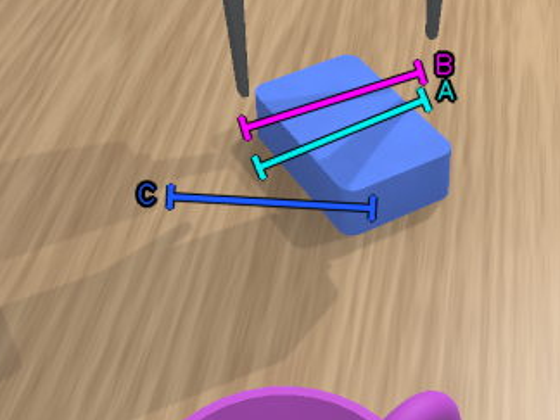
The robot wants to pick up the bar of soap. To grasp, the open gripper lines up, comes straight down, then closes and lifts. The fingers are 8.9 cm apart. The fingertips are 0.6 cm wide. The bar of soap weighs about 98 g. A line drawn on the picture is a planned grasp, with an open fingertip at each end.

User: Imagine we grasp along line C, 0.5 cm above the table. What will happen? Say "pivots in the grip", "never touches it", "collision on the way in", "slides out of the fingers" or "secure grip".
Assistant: collision on the way in
